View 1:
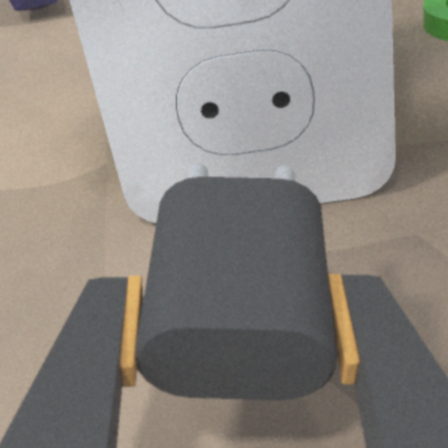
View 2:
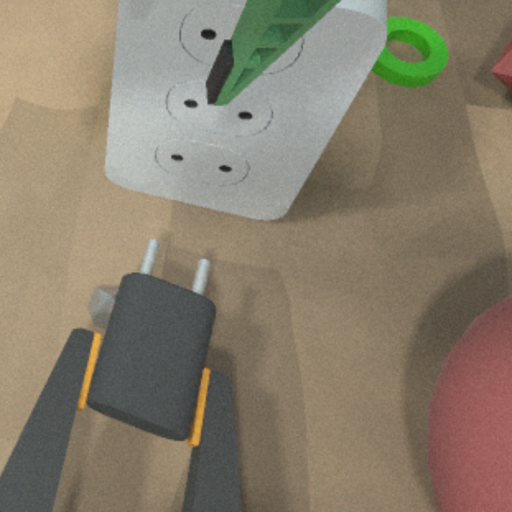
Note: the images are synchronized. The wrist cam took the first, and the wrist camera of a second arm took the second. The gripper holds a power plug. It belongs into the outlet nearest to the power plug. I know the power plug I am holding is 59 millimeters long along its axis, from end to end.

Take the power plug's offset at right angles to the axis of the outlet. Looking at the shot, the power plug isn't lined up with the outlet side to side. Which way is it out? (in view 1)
Left

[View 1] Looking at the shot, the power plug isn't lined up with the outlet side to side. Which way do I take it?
Right

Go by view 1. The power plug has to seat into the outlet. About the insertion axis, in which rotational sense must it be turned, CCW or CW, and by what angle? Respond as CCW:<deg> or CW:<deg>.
CCW:9

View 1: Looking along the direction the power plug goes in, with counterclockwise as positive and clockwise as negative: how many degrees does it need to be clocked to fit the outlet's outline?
9°

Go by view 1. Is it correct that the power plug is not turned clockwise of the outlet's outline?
No

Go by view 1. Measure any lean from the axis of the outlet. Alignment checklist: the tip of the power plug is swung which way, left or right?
right

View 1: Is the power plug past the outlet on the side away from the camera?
No
